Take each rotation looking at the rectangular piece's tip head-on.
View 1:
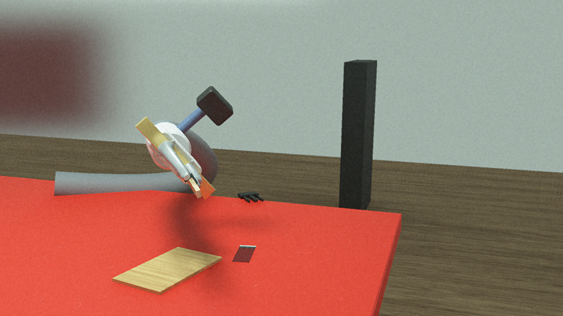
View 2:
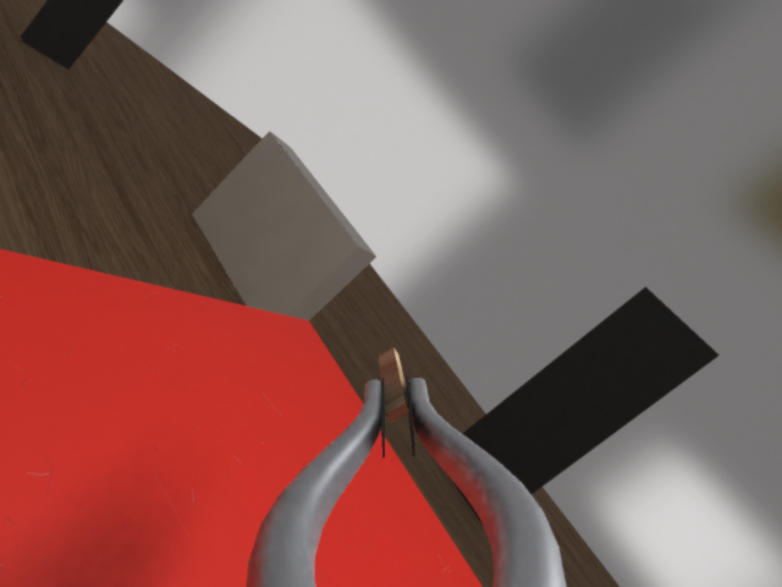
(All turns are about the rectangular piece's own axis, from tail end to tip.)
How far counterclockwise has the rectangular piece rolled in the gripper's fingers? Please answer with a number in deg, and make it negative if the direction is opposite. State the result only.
-29
